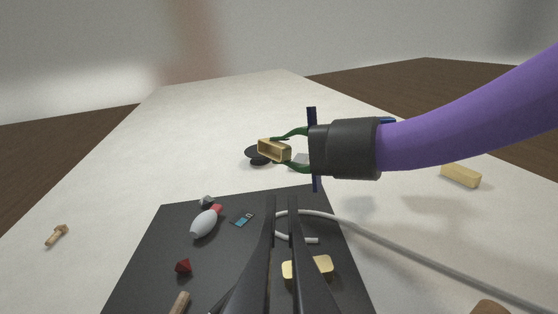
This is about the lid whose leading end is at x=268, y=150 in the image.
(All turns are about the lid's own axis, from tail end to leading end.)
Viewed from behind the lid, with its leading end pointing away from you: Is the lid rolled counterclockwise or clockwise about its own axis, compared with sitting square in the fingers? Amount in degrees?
Counterclockwise, 13.3°

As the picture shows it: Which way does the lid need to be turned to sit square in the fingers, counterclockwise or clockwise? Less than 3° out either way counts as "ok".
Counterclockwise

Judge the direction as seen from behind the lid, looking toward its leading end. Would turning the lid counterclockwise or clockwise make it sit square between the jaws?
Clockwise
